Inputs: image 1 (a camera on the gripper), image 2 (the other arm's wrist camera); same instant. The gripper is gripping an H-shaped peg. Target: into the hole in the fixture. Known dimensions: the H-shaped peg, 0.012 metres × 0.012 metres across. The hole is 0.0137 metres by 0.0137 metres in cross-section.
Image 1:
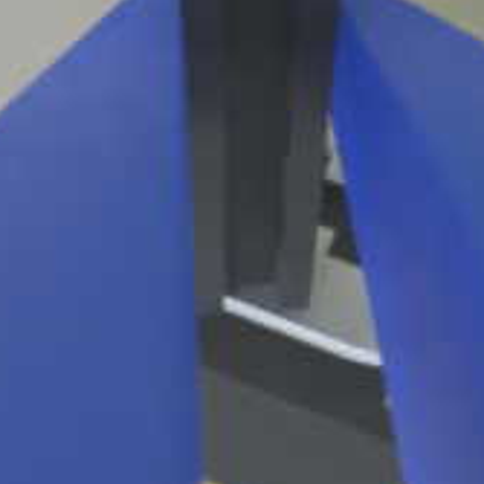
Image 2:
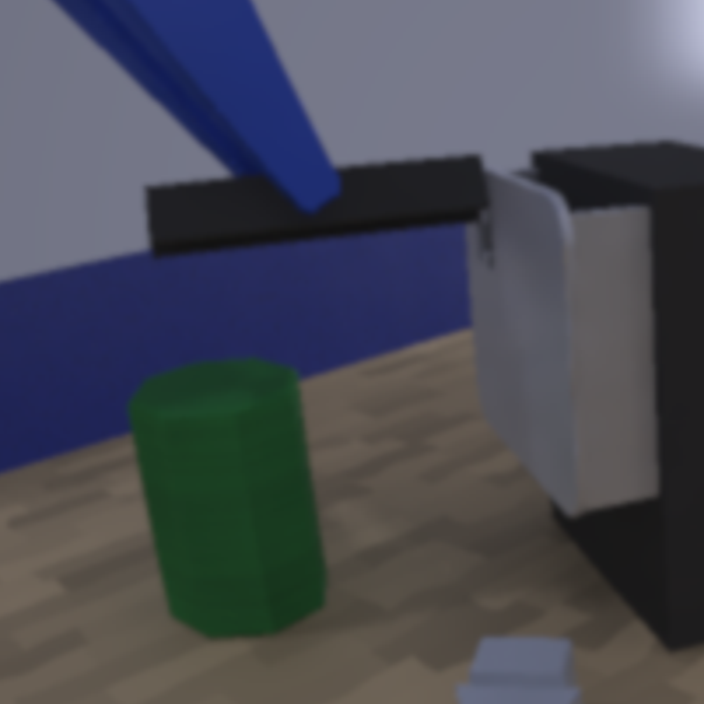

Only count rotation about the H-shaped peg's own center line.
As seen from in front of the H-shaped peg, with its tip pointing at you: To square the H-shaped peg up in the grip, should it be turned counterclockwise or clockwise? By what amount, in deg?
0°
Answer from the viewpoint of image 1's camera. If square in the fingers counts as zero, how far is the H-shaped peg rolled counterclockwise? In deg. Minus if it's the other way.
0
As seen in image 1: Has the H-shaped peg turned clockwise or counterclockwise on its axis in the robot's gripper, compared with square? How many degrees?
0°
